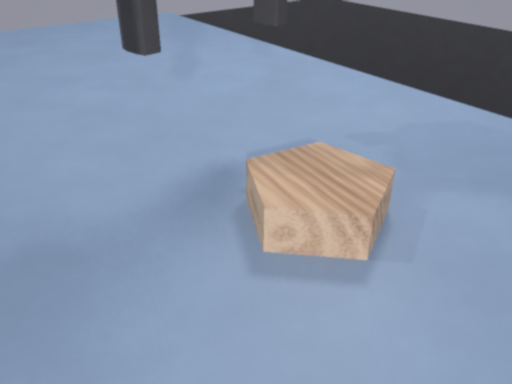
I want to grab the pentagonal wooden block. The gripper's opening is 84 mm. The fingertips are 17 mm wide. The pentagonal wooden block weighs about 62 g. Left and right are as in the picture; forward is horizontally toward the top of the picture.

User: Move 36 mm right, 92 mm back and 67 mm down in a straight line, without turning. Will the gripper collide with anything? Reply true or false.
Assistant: true
